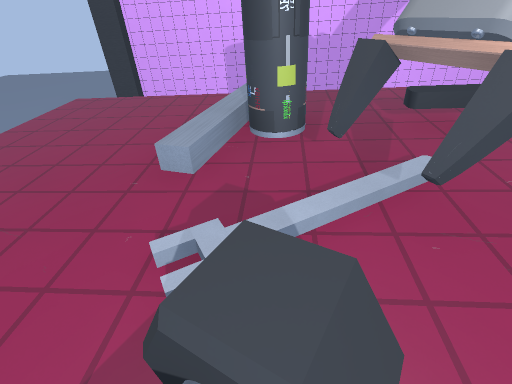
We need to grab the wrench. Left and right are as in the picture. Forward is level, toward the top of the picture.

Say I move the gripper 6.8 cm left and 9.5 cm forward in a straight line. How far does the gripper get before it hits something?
About 5.4 cm
